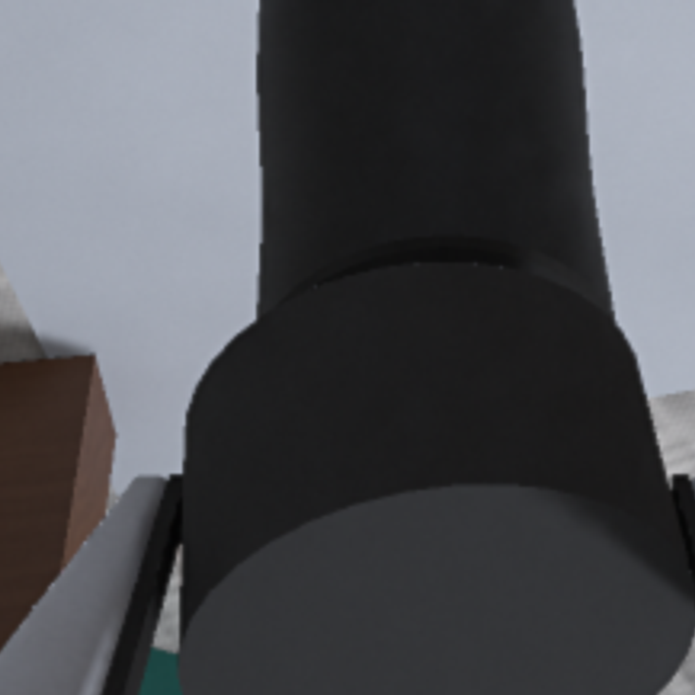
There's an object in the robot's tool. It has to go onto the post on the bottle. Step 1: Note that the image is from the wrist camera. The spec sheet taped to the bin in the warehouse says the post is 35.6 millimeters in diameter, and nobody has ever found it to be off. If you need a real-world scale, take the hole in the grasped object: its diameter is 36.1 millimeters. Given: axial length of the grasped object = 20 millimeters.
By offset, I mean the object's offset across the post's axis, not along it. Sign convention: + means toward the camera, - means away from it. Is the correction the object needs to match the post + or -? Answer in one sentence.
The correction is -.
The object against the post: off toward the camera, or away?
toward the camera
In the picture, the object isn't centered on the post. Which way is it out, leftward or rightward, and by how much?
Leftward, 2 mm
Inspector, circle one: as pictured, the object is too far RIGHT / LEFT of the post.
Left
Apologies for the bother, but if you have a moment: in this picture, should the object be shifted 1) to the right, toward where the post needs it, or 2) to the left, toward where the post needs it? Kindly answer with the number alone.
1
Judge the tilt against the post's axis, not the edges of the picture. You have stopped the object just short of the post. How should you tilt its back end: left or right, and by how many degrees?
Left, 4°
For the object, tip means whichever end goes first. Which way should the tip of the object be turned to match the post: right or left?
Right
